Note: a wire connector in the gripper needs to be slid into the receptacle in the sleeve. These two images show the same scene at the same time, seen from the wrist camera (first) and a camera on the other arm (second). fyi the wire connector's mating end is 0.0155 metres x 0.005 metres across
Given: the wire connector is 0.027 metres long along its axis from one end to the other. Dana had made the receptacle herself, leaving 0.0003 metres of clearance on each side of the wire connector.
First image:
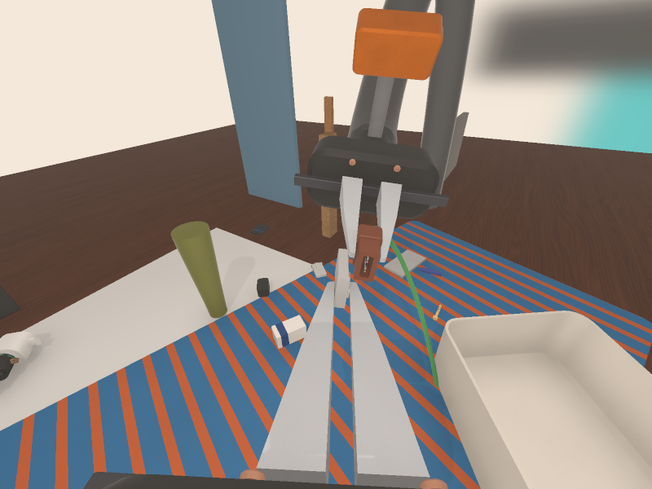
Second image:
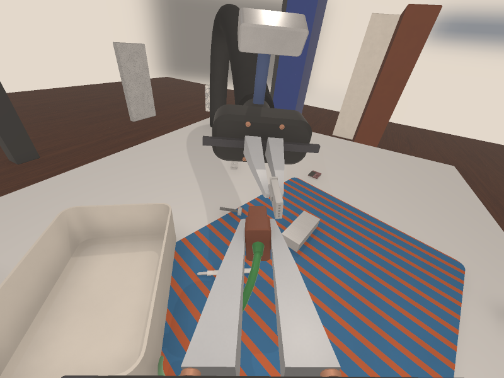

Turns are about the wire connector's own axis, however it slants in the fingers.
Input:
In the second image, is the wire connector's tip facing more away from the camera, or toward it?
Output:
toward
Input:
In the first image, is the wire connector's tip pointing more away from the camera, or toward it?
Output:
away
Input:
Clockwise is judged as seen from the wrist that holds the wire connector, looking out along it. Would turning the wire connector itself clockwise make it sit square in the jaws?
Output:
no
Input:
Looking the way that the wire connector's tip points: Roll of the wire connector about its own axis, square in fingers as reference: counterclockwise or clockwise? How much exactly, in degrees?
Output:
clockwise, 8°
